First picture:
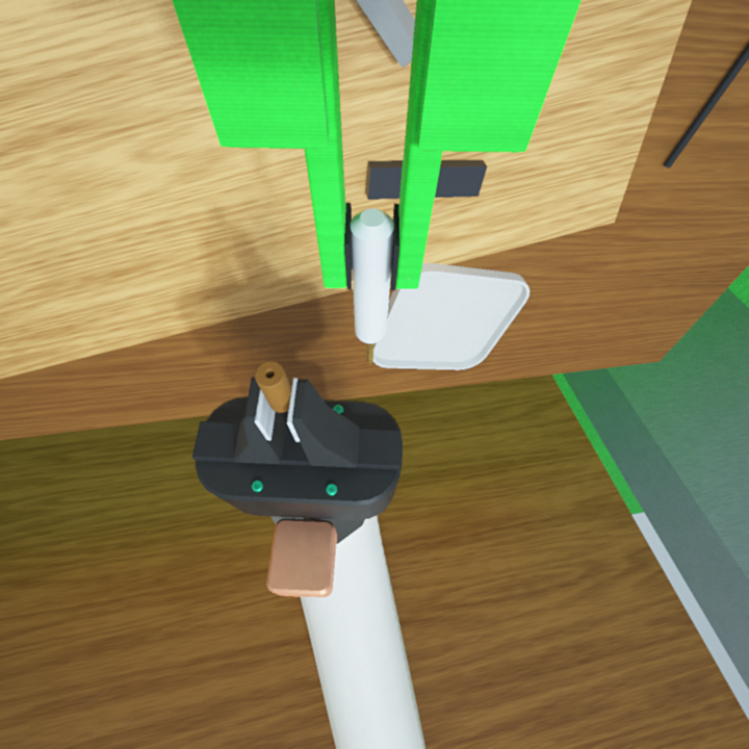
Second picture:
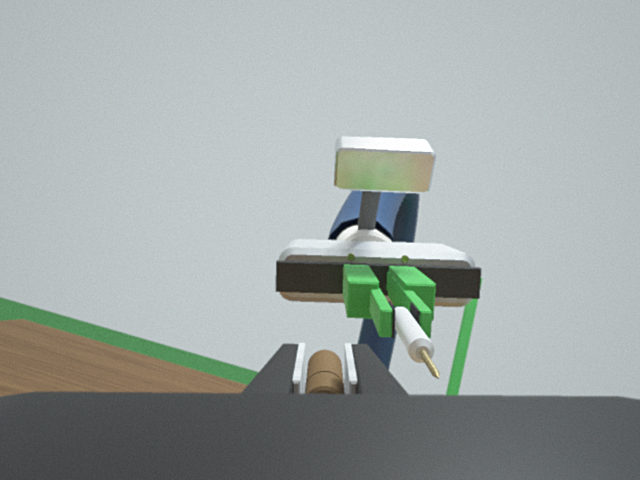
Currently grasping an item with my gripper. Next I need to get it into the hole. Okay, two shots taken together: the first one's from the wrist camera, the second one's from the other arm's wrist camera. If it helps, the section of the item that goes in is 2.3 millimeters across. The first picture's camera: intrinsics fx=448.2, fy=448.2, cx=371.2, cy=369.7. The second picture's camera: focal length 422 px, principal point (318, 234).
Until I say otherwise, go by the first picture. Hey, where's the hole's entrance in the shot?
(269, 373)

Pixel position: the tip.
(370, 364)

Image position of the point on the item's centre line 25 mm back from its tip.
(370, 324)

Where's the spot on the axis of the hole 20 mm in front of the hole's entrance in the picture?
(256, 344)

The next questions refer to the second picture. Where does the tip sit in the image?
(438, 378)

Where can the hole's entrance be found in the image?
(324, 365)

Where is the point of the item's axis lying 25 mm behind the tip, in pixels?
(419, 347)

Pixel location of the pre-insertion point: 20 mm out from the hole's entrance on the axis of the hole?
(324, 341)

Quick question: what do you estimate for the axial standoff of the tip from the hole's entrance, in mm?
1.8 mm

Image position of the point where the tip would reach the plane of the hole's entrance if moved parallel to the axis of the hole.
(440, 380)

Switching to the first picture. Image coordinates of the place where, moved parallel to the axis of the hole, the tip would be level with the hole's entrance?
(370, 366)

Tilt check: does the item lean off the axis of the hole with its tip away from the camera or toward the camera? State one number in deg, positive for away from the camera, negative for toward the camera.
0

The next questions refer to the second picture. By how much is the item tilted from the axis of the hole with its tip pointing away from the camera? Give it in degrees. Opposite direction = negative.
0
